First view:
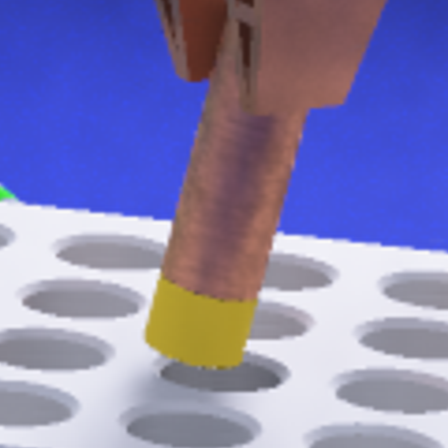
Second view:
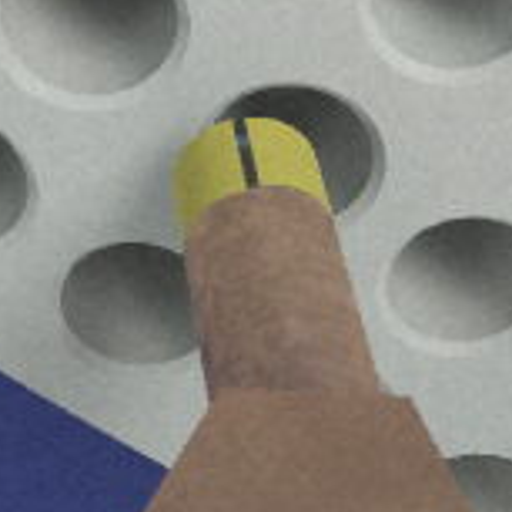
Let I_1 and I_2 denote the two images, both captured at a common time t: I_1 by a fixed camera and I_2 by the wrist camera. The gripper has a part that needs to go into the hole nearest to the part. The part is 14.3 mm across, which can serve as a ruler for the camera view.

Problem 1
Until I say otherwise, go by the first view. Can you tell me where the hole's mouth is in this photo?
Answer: [221, 369]
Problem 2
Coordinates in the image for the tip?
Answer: [191, 350]
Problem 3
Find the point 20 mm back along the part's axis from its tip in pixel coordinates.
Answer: [227, 216]
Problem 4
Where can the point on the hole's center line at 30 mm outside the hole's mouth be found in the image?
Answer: [237, 162]
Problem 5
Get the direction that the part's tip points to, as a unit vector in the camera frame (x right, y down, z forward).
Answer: [-0.25, 0.96, 0.15]
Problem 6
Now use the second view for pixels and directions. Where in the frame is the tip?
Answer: [244, 173]
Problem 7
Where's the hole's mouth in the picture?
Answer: [288, 166]
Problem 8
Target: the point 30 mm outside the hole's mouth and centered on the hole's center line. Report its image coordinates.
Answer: [294, 373]
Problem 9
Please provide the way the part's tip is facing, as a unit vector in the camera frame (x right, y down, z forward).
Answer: [-0.22, -0.57, 0.79]
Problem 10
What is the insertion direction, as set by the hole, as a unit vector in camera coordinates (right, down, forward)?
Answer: [-0.08, -0.50, 0.86]
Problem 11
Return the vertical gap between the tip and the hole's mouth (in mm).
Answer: 2.9
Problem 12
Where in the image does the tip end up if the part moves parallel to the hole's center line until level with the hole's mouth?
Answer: [244, 156]
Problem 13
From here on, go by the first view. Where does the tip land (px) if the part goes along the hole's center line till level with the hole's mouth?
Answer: [190, 370]
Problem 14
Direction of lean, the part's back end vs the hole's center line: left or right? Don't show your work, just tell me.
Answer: Right
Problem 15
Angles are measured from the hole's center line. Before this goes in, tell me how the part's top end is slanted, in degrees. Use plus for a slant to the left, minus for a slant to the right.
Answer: -10.1°
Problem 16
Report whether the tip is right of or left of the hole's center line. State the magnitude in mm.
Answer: 4.3 mm left
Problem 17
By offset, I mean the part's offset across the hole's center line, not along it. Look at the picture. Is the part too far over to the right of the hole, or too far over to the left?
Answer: left
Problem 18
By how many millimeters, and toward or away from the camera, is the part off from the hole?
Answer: 1.3 mm toward the camera.
